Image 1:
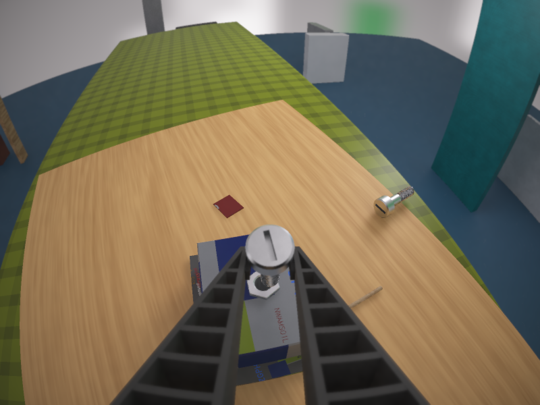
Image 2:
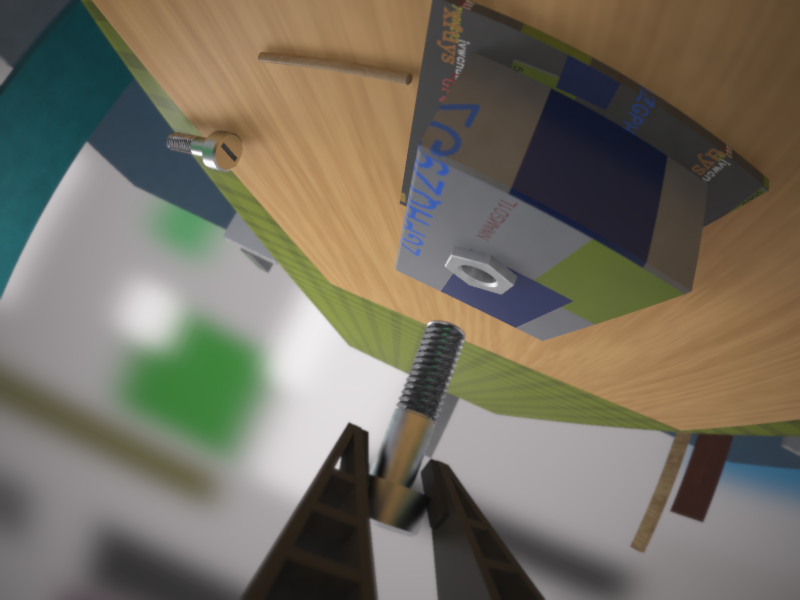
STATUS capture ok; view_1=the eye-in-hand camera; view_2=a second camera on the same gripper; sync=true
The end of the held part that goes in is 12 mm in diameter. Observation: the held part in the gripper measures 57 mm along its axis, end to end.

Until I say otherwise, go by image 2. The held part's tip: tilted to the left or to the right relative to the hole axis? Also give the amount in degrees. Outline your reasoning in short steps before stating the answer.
Tip at (446, 330)
50 mm back along its center line: (384, 497)
If it were straight, that would be at (371, 487)
The difference has a component of 15.2 px to the right
At about 3.75 px/mm, that's 15.2 / 3.75 = 4.1 mm
Its back end leans asin(4.1 / 50) = 5° that way, so its tip points to the left
Answer: Left, 5°

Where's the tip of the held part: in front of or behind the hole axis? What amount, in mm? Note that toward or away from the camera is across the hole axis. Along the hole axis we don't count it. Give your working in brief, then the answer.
Image 2: tip at (446, 330), hole at (477, 276)
Image 1: tip at (270, 278), hole at (262, 282)
Let g be the gap along the axis, d the offset away from image 2's camera, and s the offset to the right in image 2
s ≈ -1.9 mm
In image 2 it looks 17.6 mm out along the axis: 0.94 g + 0.33 d = 17.6
In image 1 it looks 2.6 mm out along the axis: 0.48 g + 0.84 d - 0.24 s = 2.6
Solving: g = 22.3 mm, d = -10.2 mm
Answer: In front, 10.2 mm

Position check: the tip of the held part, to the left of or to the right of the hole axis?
Left

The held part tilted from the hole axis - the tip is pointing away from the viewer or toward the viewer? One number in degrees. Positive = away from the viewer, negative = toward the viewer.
13
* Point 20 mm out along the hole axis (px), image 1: (262, 268)
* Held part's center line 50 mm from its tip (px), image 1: (270, 250)
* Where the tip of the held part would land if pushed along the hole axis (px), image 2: (476, 263)
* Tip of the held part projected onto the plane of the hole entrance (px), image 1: (270, 293)

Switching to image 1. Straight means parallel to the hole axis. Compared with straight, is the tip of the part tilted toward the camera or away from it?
The tip is tilted 14° away from the camera.
